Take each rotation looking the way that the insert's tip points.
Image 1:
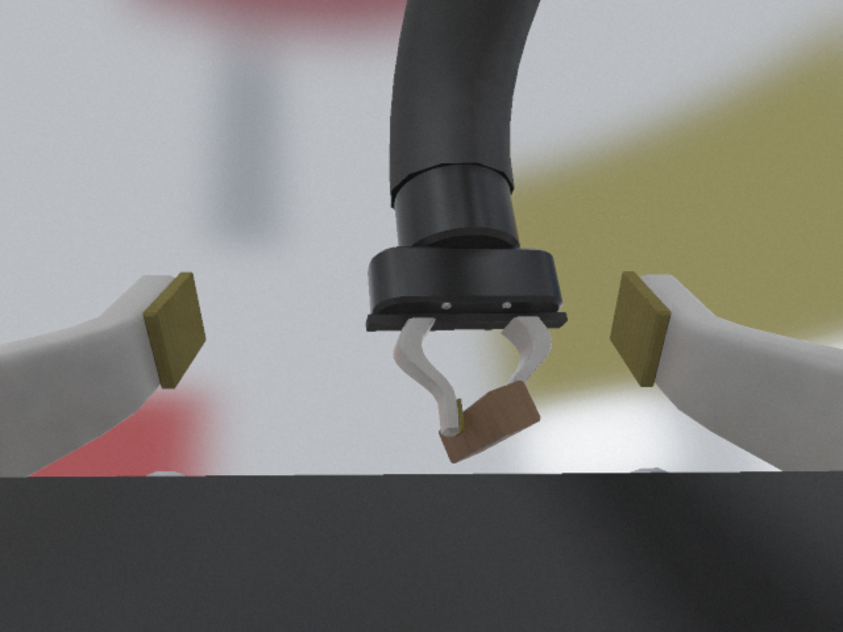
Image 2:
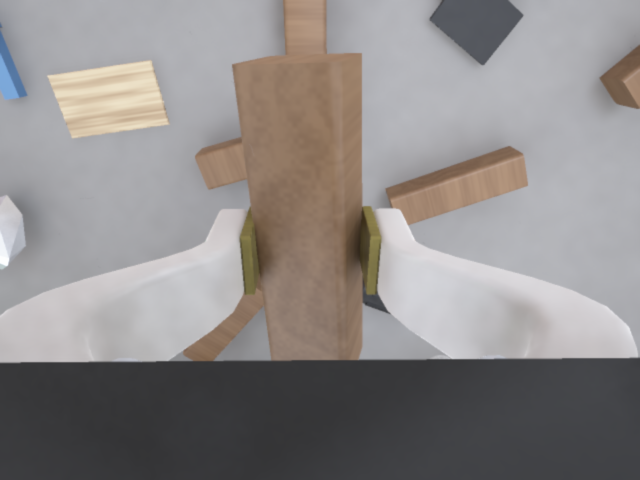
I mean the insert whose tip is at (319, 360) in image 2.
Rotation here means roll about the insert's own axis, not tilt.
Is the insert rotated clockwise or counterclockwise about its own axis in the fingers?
clockwise
